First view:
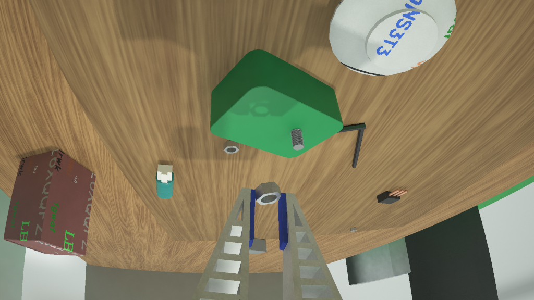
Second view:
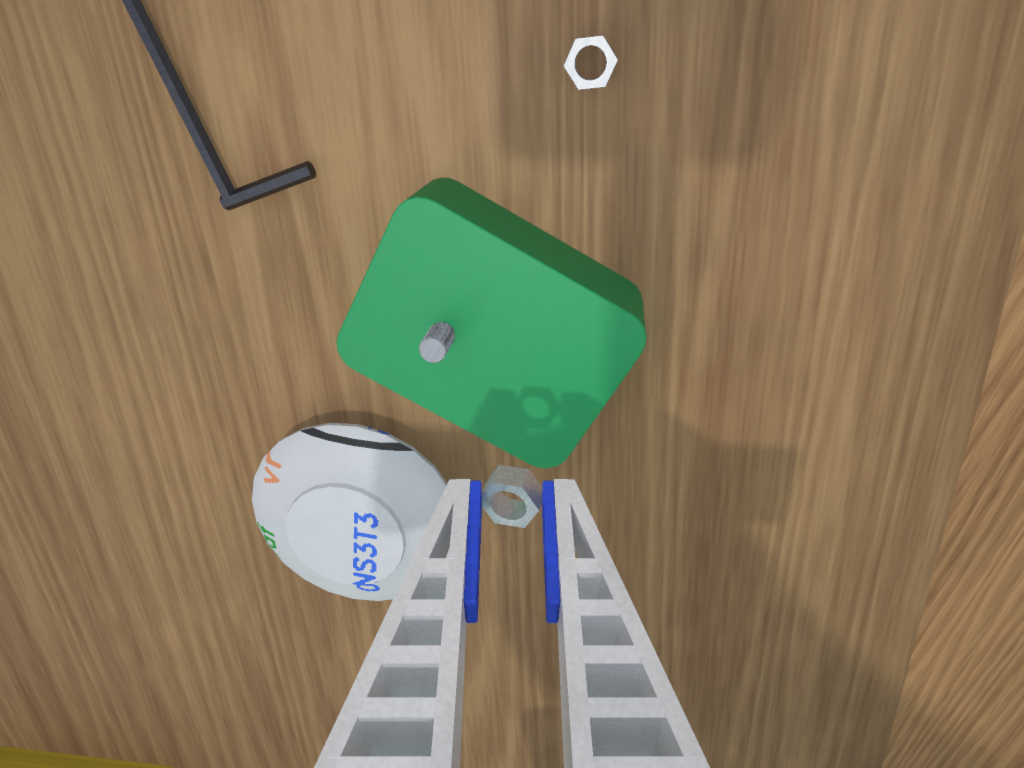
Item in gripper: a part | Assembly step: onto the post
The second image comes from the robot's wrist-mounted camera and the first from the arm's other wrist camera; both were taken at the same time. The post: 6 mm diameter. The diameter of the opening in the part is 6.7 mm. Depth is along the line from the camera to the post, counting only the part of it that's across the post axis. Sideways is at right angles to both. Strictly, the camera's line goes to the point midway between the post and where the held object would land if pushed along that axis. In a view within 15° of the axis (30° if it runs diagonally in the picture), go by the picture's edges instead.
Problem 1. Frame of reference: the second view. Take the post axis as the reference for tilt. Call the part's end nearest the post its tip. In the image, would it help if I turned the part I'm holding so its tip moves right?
No
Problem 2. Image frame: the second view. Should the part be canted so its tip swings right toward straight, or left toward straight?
Left
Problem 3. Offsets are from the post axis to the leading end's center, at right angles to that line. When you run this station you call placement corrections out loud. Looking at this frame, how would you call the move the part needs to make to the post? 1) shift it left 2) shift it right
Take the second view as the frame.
1
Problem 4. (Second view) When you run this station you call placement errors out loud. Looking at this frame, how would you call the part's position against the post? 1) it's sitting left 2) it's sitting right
2
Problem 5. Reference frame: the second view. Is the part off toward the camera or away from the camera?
away from the camera
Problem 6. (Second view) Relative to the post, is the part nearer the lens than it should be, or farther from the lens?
Farther
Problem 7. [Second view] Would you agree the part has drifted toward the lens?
No
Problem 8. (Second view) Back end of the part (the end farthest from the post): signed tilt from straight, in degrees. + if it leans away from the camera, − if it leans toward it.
11°
